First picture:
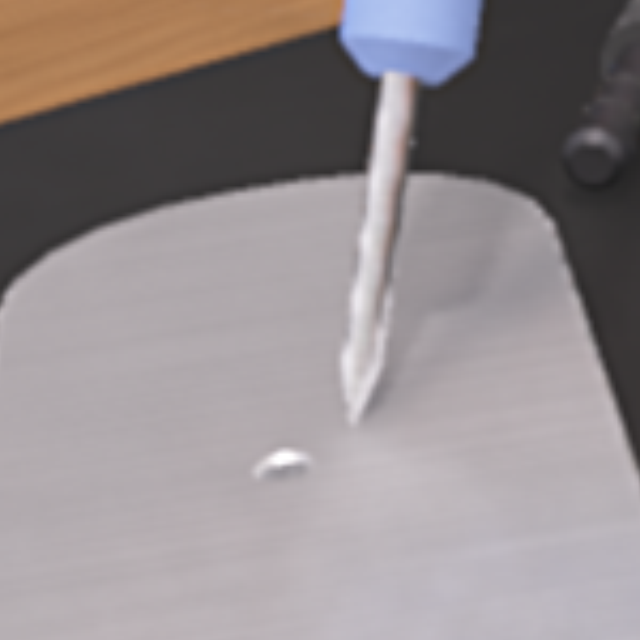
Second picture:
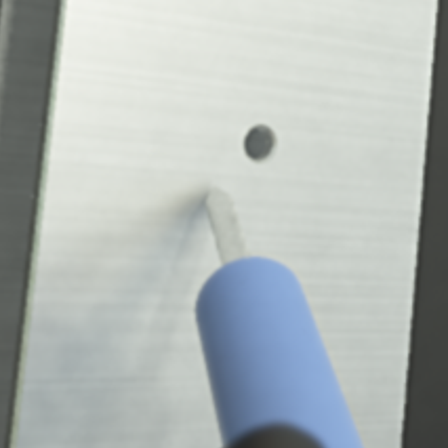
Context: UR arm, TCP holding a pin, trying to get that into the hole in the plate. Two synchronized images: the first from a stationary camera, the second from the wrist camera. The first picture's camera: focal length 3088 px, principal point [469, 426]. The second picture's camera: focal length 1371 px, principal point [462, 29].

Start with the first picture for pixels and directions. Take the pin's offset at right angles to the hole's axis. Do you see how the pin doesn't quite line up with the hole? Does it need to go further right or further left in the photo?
It needs to go further left.
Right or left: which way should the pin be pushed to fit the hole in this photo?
It should be pushed to the left.
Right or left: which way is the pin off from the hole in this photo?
It's off to the right.
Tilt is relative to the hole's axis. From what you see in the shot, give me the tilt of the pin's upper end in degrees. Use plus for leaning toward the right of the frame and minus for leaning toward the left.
18°
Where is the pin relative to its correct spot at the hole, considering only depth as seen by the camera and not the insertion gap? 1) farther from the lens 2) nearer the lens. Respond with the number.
1
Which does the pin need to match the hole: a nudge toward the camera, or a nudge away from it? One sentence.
It needs a nudge toward the camera.
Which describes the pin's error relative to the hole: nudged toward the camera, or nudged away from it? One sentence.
It's nudged away from the camera.
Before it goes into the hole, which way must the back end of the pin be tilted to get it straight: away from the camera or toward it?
The back end must be tilted 22° toward the camera.
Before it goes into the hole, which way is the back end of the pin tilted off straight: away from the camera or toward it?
The back end is tilted 22° away from the camera.
